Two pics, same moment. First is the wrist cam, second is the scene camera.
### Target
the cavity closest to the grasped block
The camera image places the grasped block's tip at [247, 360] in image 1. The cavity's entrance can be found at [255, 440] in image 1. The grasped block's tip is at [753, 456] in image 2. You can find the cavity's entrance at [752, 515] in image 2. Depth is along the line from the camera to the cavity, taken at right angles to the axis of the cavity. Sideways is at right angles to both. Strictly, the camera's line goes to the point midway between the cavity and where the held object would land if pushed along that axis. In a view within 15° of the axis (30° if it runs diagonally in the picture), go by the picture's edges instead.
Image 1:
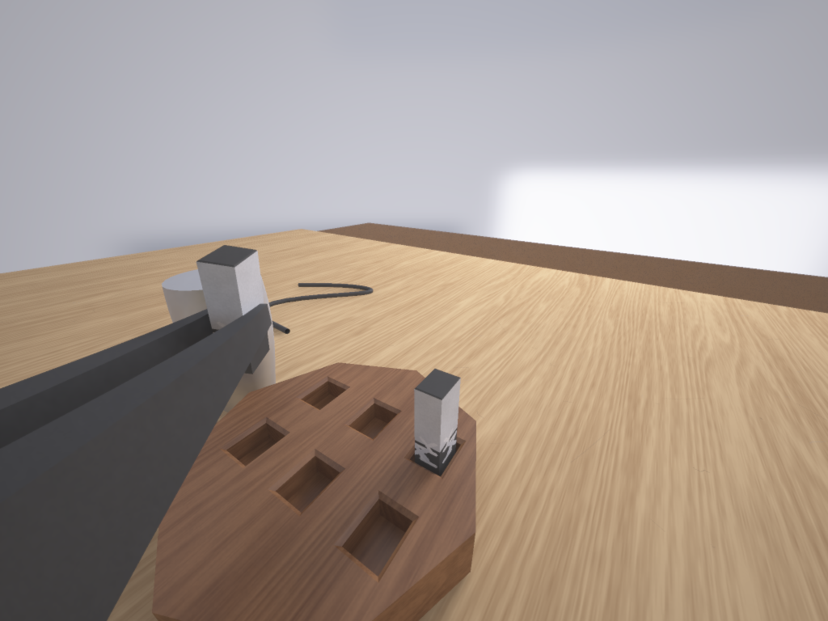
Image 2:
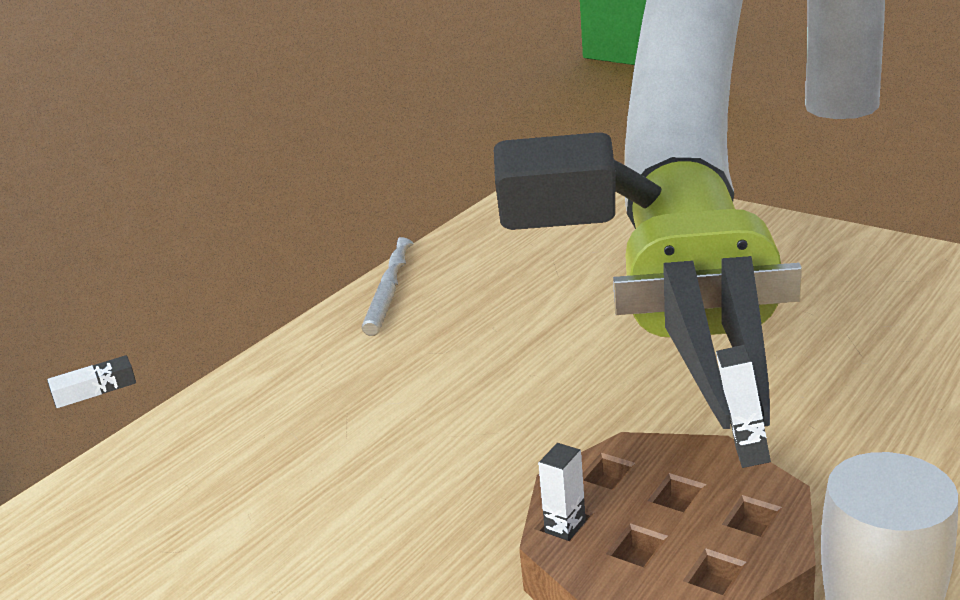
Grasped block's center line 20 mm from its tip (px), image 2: [744, 413]
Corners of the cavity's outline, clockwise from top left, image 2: [744, 498], [777, 508], [760, 534], [726, 523]
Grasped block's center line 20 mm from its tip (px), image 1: [240, 320]

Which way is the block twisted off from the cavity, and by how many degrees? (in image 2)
Counterclockwise, 32.4°
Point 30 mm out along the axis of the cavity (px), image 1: [239, 385]
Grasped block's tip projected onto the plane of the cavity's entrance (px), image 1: [266, 427]

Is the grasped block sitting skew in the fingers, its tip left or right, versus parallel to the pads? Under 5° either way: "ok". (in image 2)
Right
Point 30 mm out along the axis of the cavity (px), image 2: [753, 459]

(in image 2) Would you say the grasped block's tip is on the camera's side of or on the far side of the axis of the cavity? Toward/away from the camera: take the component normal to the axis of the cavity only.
Camera's side

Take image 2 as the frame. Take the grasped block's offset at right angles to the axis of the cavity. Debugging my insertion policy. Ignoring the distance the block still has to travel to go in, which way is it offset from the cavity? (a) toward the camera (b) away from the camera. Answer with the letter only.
a

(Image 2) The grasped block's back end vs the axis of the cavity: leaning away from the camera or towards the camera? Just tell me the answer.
Away
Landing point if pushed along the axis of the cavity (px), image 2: [751, 527]
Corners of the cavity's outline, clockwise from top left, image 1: [225, 447], [265, 420], [284, 433], [244, 463]

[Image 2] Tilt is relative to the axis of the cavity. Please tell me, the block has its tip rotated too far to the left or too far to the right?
Too far to the right.
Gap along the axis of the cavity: 37.3 mm

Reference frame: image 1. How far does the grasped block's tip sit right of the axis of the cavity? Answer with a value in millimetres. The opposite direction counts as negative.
+5.3
